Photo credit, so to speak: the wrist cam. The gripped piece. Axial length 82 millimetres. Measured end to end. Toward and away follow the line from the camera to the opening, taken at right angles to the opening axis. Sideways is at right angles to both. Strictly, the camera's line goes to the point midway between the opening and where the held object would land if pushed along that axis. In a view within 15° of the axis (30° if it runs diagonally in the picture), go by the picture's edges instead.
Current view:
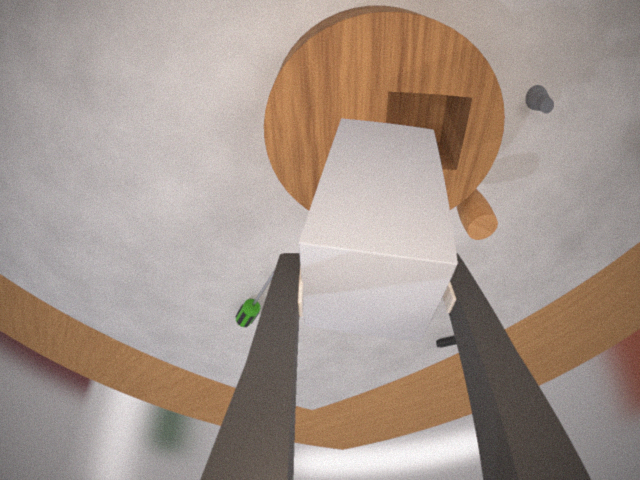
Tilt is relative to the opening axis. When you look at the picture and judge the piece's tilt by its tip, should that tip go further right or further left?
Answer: The tip should go further left.
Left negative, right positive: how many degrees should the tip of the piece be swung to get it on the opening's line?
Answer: -10°
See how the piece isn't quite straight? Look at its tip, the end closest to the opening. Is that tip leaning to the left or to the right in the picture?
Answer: Right
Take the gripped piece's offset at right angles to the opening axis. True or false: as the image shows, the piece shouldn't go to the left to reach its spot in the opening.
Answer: True
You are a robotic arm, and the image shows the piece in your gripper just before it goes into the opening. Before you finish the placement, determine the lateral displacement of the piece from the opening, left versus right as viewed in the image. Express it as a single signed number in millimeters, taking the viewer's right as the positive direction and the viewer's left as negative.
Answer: -27.8 mm
